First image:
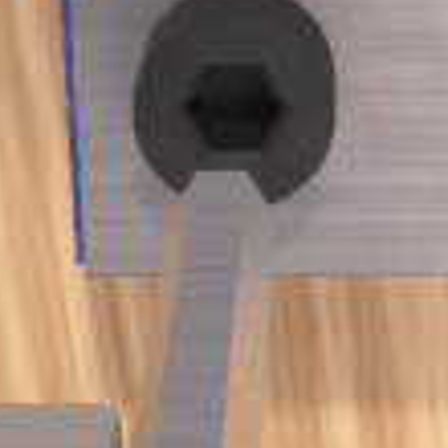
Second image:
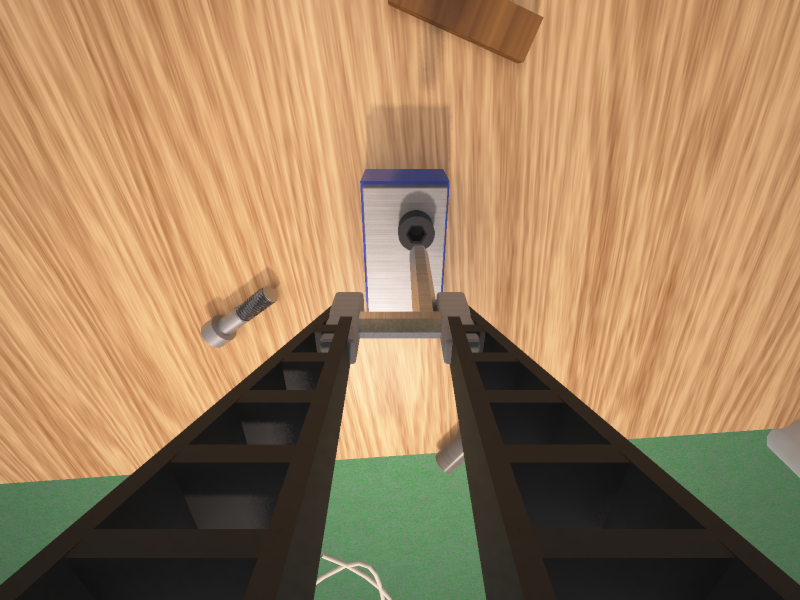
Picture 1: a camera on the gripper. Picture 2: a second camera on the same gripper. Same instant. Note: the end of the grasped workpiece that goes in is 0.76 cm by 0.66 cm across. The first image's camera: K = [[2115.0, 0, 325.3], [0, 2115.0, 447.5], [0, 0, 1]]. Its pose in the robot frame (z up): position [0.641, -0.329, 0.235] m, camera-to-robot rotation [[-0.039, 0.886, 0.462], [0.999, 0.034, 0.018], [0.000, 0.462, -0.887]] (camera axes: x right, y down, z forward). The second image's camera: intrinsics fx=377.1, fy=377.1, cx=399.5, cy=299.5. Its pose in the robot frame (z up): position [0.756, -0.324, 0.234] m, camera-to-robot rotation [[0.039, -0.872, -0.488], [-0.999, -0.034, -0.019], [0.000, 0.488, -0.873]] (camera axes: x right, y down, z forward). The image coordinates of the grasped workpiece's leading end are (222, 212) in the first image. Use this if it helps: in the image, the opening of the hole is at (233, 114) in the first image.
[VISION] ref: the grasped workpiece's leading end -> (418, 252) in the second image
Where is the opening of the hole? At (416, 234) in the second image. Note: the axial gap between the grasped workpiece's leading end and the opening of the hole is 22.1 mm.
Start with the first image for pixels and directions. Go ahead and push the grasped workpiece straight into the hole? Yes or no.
Yes. It's lined up and straight, so slide it straight in.

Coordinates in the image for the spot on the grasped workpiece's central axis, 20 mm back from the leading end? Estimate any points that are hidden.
(209, 324)

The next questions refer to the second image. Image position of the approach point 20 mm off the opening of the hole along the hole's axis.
(418, 250)

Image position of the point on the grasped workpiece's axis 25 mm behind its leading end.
(421, 279)

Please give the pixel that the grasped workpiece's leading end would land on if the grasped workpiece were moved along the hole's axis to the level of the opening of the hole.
(416, 234)

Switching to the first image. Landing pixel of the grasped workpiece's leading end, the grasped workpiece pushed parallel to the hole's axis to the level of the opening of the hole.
(234, 114)

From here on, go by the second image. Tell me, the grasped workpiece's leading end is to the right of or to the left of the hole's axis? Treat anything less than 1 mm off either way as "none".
none
